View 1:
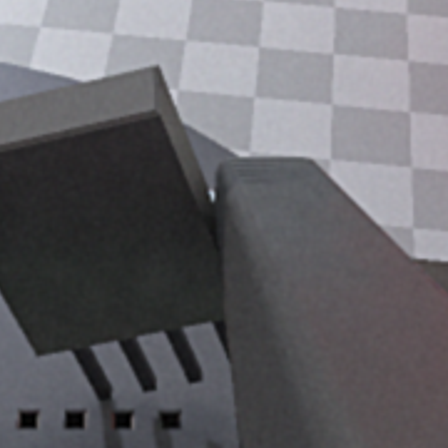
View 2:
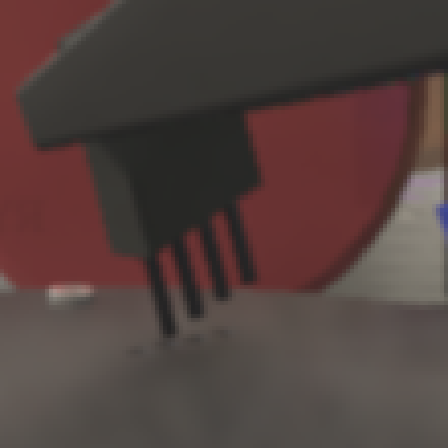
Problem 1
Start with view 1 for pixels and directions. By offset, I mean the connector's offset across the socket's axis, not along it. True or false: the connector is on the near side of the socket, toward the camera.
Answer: False
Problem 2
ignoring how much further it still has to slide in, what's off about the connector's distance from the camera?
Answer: it's too far
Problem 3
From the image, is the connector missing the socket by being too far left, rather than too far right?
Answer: No
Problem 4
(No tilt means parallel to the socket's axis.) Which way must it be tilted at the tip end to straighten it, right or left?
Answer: left
